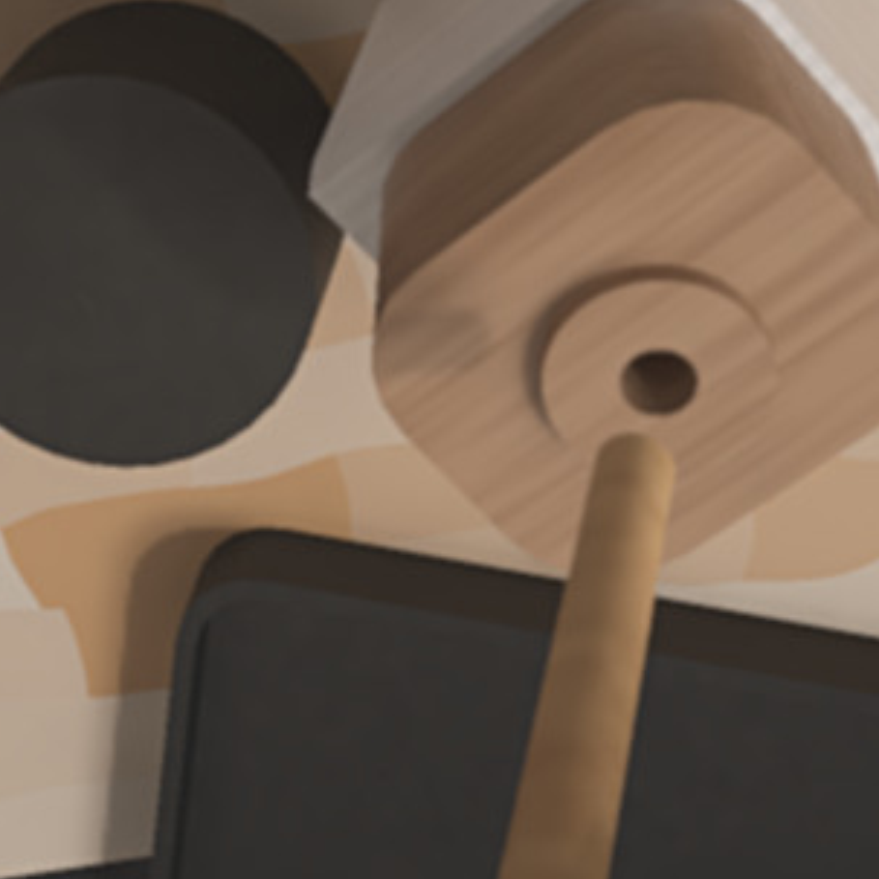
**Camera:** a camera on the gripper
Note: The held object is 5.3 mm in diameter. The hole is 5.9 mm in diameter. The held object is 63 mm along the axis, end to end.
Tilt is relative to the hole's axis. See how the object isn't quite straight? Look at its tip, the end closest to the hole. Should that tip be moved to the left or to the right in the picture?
Left
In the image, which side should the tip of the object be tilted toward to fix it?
Left
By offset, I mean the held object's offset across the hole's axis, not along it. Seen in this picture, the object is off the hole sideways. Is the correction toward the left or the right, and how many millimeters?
Toward the right, 2.6 mm
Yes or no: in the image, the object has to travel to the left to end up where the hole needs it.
No
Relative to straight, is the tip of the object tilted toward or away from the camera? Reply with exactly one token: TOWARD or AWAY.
AWAY
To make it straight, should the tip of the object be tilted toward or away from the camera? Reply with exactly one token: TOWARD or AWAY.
TOWARD
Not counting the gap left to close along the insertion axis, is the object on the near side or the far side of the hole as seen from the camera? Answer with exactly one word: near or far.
near
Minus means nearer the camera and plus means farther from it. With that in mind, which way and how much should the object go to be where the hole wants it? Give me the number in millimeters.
+4.7 mm
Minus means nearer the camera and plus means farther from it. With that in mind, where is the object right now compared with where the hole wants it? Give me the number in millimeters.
-4.7 mm
